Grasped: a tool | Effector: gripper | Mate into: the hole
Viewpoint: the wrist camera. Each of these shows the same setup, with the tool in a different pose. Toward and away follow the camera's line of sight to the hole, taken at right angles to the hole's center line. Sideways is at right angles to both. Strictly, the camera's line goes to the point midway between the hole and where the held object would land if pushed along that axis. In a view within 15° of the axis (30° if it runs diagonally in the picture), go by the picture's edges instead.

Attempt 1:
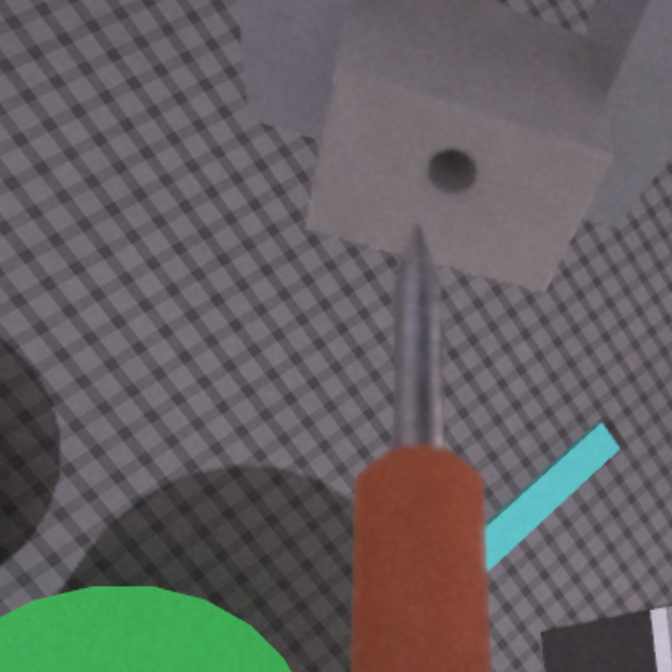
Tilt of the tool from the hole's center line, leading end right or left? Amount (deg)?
left, 3°
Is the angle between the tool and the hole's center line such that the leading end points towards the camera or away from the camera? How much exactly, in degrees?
towards, 14°
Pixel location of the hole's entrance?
(451, 177)
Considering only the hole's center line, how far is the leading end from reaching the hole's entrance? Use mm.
2.9 mm

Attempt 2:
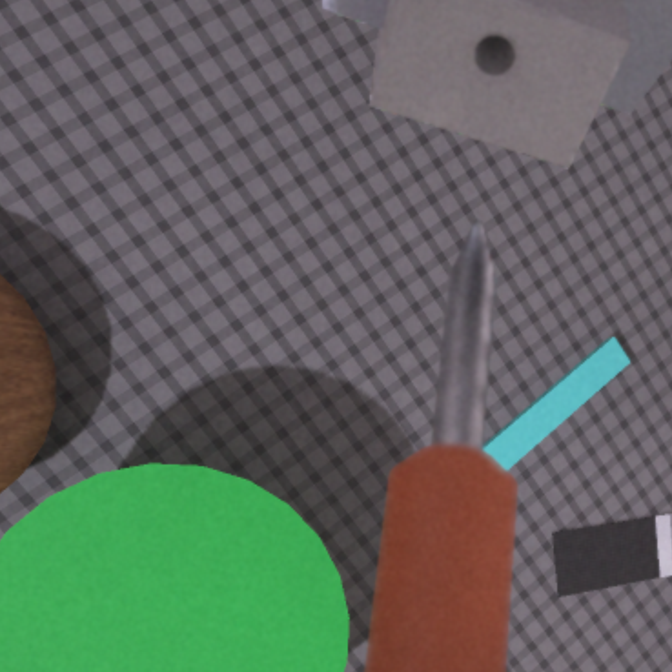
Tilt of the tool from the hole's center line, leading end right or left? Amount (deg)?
right, 4°
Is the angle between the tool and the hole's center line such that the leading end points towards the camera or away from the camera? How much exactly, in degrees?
towards, 11°
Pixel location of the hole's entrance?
(494, 60)
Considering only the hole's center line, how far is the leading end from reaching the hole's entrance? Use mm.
27.6 mm

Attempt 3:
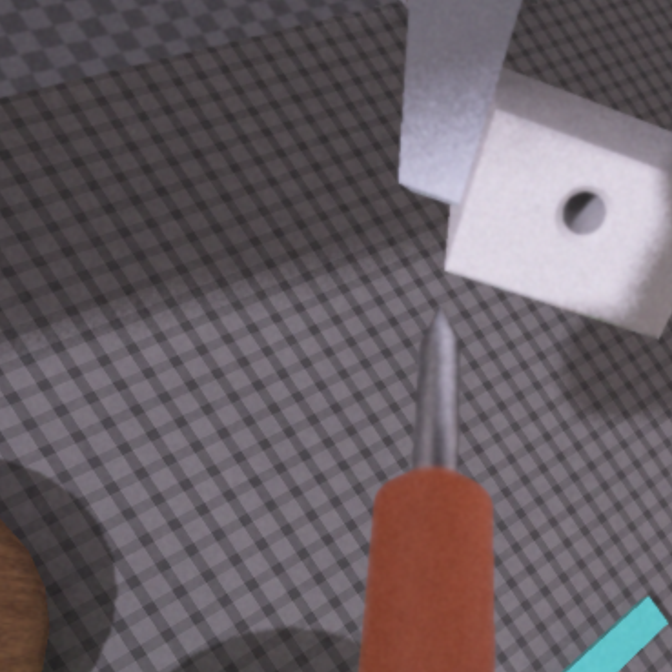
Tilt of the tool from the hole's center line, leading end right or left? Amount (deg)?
right, 1°
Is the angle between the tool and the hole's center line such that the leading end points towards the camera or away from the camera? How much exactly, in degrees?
towards, 16°
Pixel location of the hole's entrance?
(585, 216)
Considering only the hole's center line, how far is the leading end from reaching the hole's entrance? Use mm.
2.1 mm

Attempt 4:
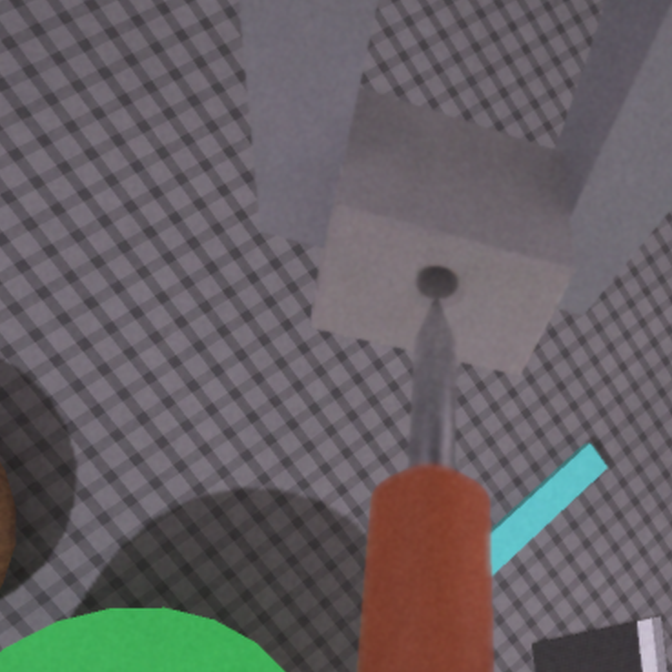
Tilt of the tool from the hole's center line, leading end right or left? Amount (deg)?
0°
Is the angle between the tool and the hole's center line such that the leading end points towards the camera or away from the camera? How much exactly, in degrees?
0°
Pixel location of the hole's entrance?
(436, 288)
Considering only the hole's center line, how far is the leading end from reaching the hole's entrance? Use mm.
2.1 mm

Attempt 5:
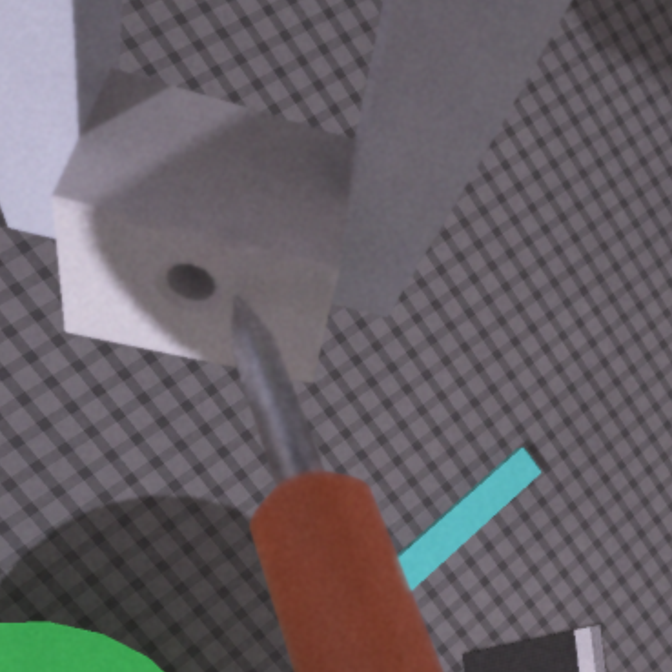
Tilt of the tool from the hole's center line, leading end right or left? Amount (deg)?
left, 22°
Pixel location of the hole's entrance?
(189, 288)
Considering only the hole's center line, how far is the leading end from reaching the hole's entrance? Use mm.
0.5 mm

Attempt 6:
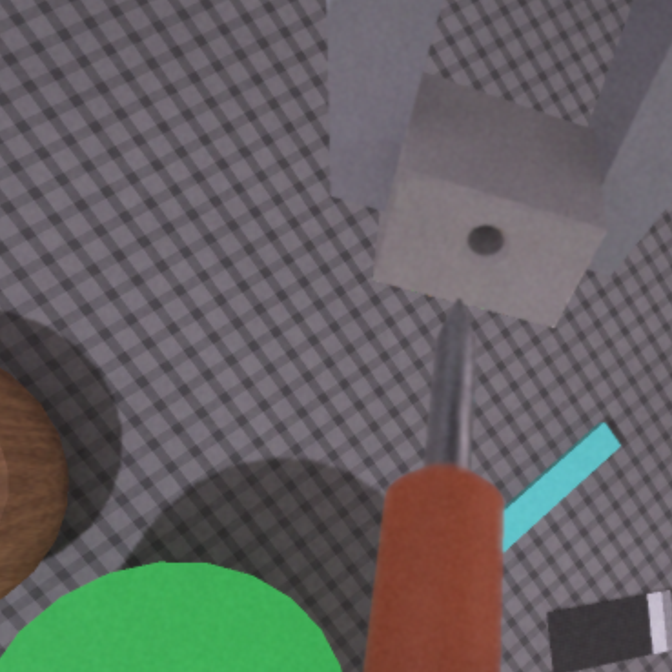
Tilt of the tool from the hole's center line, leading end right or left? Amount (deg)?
right, 2°
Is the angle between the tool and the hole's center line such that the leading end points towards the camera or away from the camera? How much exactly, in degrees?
0°
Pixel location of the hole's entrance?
(485, 245)
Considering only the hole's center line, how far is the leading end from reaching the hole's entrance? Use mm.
16.9 mm

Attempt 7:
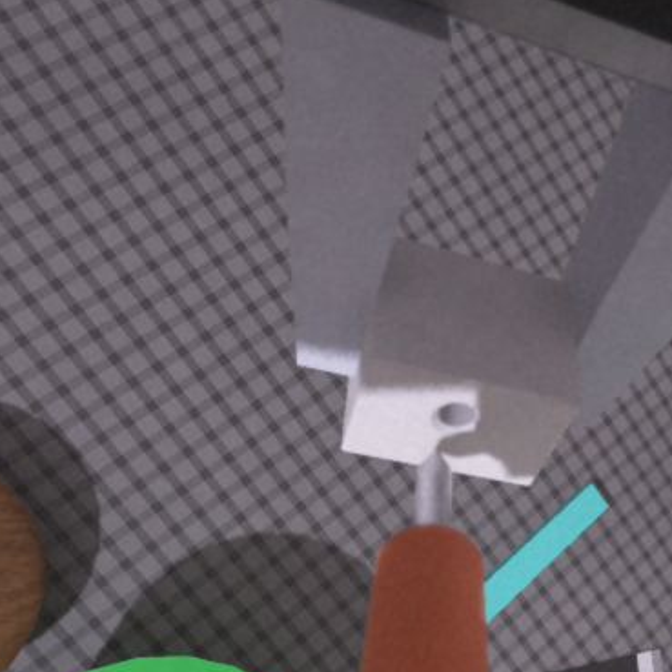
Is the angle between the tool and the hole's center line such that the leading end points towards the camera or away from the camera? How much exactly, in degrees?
away, 26°
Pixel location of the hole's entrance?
(456, 420)
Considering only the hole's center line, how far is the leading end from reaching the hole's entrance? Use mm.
0.3 mm

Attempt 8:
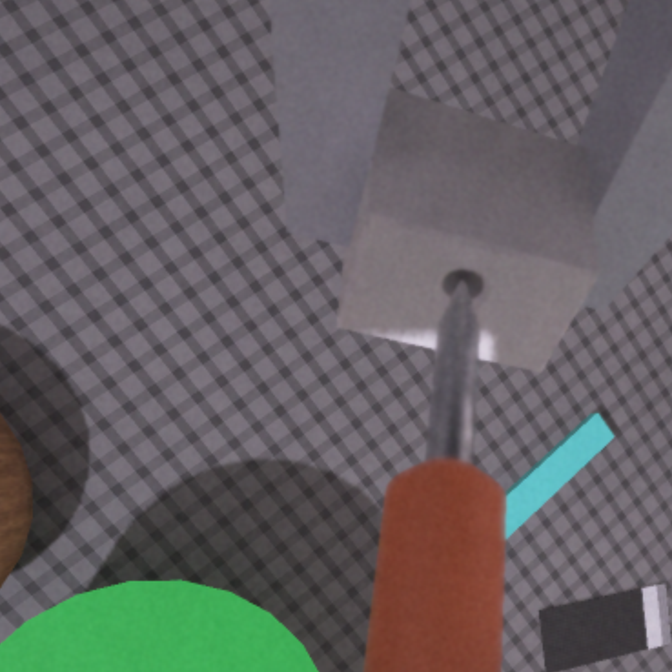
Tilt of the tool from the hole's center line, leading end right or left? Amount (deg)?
right, 3°
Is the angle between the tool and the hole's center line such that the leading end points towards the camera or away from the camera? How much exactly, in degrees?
0°
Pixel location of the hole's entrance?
(462, 290)
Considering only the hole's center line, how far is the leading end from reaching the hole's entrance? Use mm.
3.0 mm
